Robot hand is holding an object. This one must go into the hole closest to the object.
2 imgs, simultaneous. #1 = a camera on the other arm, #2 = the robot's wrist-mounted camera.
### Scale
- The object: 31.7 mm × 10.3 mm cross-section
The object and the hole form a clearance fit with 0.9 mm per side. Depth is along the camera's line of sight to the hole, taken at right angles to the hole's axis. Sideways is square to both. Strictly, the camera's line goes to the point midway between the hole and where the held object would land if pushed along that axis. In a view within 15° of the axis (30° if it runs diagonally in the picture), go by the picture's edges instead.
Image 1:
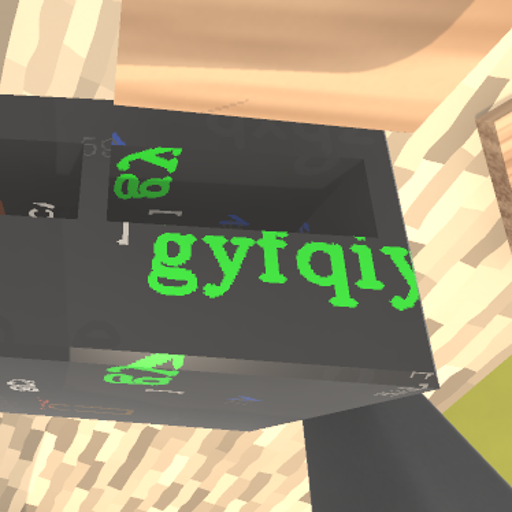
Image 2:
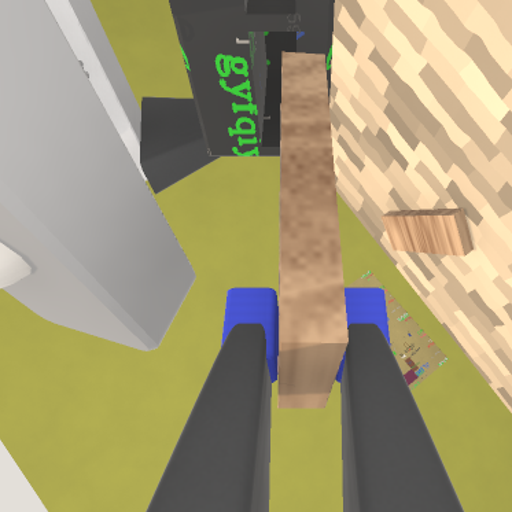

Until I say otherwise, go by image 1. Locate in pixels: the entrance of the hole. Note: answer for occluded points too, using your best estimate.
(238, 189)
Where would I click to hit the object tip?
(258, 86)
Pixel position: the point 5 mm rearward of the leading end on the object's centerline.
(277, 41)
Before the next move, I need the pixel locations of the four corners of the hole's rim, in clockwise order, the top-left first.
(111, 144), (363, 158), (378, 238), (106, 221)
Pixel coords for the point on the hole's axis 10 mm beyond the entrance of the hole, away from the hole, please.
(273, 128)
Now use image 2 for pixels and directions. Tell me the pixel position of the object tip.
(299, 114)
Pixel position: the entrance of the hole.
(276, 96)
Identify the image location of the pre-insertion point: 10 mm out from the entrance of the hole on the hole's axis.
(275, 119)
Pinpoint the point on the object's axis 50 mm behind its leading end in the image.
(303, 260)
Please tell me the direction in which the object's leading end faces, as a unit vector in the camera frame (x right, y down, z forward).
[-0.03, -0.88, 0.48]
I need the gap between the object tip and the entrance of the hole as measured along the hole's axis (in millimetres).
9.3 mm
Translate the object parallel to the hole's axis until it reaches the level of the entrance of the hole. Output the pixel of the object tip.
(300, 93)
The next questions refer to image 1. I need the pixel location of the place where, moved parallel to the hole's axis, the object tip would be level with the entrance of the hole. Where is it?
(229, 147)
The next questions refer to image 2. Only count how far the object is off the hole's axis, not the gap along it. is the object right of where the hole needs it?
yes
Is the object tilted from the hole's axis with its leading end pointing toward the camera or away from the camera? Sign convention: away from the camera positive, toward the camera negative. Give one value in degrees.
1
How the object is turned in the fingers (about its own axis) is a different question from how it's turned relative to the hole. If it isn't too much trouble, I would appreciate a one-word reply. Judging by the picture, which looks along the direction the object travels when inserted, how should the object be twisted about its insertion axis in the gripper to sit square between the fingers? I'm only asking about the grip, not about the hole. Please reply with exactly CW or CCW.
CCW
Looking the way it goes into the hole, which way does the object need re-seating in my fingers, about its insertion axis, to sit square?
Counterclockwise
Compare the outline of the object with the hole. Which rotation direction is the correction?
Counterclockwise
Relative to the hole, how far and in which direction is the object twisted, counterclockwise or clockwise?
It's twisted 4° clockwise.
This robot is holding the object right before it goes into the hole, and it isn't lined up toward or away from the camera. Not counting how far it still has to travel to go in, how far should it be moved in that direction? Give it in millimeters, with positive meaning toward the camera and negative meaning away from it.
-1.3 mm
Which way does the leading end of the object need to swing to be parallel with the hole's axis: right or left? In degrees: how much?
right, 1°
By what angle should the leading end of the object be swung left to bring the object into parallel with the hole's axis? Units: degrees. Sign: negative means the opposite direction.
-1
